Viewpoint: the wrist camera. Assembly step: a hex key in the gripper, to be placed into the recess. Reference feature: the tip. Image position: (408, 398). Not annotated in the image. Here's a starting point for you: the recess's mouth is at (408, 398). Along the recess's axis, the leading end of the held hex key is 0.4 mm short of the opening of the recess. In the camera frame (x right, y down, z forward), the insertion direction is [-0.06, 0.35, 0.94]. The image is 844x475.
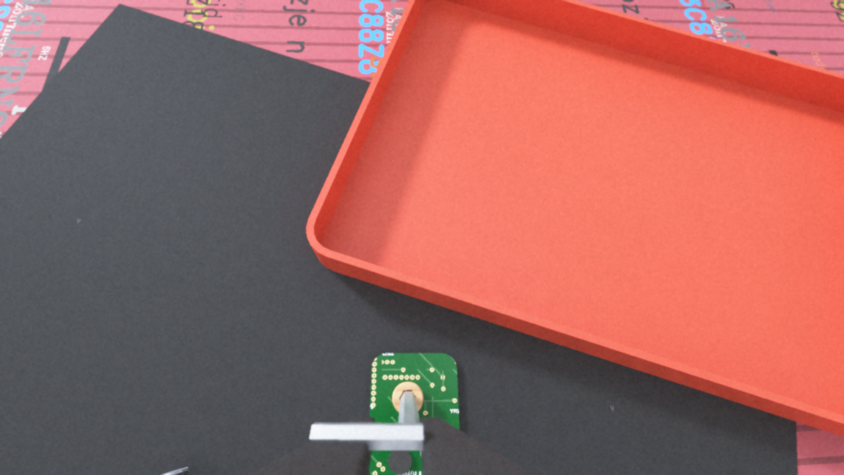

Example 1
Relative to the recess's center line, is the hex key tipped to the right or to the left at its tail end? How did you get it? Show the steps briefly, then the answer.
Tip at (408, 398)
50 mm back along its center line: (409, 434)
If it were straight, that would be at (419, 407)
The difference has a component of 9.3 px to the left
At about 5.15 px/mm, that's 9.3 / 5.15 = 1.8 mm
Its tail end leans asin(1.8 / 50) = 2° that way, so its tip points to the right
Final answer: left
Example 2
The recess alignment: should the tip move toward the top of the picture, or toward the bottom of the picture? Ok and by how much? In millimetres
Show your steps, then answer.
Tip at (408, 398), recess at (408, 398)
Gap along the axis ≈ 0.4 mm
Pushed straight in, it lands at (408, 398)
Its miss has a component of 0.1 px toward the top of the picture
Scale that way ≈ 3.37 px/mm
Offset = 0.1 / 3.37 = 0.0 mm
Final answer: 0.0 mm
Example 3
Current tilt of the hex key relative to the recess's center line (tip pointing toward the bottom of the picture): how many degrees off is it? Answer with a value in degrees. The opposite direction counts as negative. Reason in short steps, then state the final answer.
Tip at (408, 398)
50 mm back along its center line: (409, 434)
If it were straight, that would be at (419, 407)
The difference has a component of 27.3 px toward the bottom of the picture
At about 5.67 px/mm, that's 27.3 / 5.67 = 4.8 mm
Its tail end leans asin(4.8 / 50) = 6° that way, so its tip points toward the top of the picture
Final answer: -6
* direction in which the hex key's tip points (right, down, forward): [-0.02, 0.25, 0.97]
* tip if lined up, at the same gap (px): (408, 398)
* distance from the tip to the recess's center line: 0.0 mm
